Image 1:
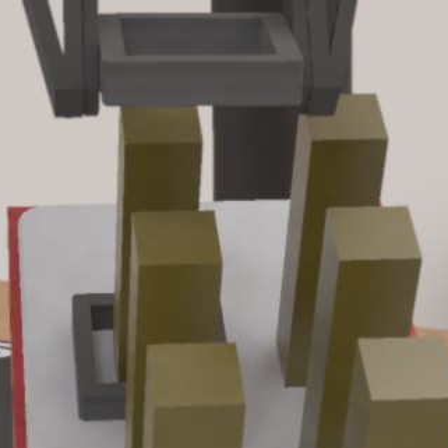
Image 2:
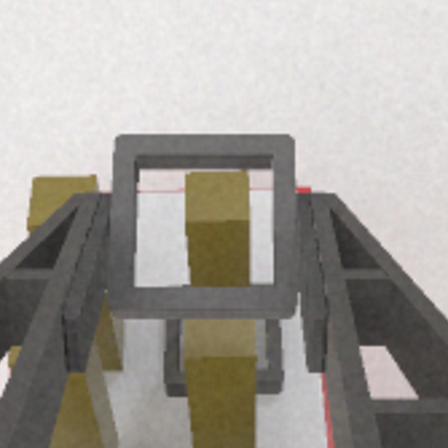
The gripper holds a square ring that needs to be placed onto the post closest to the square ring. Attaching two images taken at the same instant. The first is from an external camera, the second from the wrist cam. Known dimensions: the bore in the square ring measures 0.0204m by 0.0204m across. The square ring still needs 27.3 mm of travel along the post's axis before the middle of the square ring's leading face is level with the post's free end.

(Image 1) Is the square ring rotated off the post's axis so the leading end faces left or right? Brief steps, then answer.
Leading end at (195, 79)
10 mm back along its center line: (196, 8)
If it were straight, that would be at (198, 18)
The difference has a component of 2.8 px left
At about 7.32 px/mm, that's 2.8 / 7.32 = 0.4 mm
Its rear end leans asin(0.4 / 10) = 2° that way, so its leading end points right
=> right

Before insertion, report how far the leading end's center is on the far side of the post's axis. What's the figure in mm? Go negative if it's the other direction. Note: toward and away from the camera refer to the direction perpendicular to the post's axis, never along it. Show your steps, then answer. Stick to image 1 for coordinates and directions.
Image 1: leading end at (195, 79), post at (177, 237)
Image 2: leading end at (204, 233), post at (219, 325)
Let g be the gap along the axis, d the offset away from image 1's camera, and s the offset to the right in image 1
s ≈ 1.4 mm
In image 1 it looks 22.0 mm out along the axis: 0.78 g + 0.63 d = 22.0
In image 2 it looks 13.9 mm out along the axis: 0.55 g - 0.83 d + 0.12 s = 13.9
Solving: g = 27.1 mm, d = 1.4 mm
=> 1.4

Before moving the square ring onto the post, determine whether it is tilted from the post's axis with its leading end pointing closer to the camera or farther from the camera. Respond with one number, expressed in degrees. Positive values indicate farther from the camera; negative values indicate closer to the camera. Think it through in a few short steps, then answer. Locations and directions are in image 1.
If it were straight, the square ring would be seen about 56° from end-on
It's seen about 74° from end-on
Its rear end leans 74 - 56 = 18° farther from the camera, so its leading end points closer to the camera
=> -18

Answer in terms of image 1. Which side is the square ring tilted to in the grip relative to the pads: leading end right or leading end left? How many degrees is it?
0 deg

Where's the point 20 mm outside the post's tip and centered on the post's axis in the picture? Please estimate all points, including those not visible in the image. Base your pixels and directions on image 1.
(182, 127)

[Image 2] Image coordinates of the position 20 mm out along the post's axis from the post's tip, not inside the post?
(216, 256)

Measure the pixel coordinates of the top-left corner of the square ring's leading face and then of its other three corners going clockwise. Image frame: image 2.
(119, 151), (292, 151), (295, 320), (111, 320)

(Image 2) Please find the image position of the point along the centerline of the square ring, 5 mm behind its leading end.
(203, 221)

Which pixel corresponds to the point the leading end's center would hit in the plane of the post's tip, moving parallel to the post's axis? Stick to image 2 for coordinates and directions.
(210, 331)

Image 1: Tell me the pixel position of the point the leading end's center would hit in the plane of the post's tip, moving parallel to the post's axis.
(186, 231)
